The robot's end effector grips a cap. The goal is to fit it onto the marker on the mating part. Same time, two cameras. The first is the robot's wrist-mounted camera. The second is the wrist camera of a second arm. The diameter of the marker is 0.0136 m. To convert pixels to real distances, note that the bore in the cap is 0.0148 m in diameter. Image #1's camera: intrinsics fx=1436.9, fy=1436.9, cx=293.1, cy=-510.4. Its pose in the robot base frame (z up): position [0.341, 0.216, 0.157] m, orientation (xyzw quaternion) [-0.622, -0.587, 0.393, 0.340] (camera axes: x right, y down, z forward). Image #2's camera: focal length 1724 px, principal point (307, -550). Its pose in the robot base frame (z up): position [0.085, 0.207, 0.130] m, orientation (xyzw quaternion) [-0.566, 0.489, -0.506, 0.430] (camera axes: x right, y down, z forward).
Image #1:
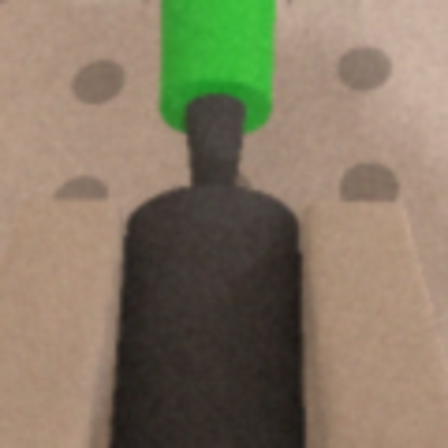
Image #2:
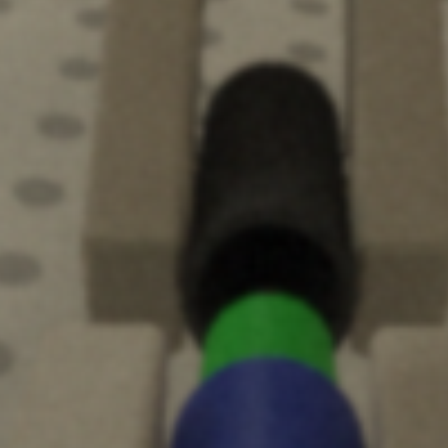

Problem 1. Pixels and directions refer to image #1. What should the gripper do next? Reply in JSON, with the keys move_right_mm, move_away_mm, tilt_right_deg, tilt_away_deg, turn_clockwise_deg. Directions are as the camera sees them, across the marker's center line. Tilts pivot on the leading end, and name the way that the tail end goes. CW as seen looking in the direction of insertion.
{"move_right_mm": 0.0, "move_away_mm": 0.4, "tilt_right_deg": 0, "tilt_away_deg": 1, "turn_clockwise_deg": 0}
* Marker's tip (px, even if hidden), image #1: (213, 210)
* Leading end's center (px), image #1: (213, 228)
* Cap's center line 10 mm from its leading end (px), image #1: (210, 333)
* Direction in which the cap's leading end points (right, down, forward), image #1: [-0.02, -0.59, 0.81]
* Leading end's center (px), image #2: (269, 297)
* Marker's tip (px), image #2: (269, 310)
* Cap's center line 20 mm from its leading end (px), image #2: (270, 214)
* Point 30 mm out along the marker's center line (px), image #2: (271, 195)
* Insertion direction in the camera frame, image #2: [0.02, -0.05, -1.00]
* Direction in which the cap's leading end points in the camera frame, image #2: [0.02, -0.03, -1.00]
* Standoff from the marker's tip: 2 mm
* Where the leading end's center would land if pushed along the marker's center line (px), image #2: (269, 306)
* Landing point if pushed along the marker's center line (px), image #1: (213, 208)
